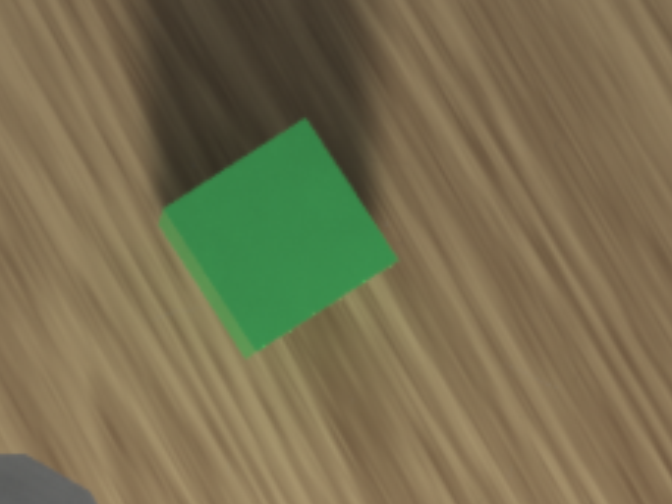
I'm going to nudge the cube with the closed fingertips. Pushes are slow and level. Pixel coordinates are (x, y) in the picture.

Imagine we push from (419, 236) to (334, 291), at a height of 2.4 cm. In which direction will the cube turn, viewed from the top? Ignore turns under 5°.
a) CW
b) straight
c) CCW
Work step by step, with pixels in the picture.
In the picture, it goes mostly left.
The center of mass is at (274, 241).
The push's line passes below the center of mass.
Pushing left, below the center of mass, turns it clockwise.
Answer: a
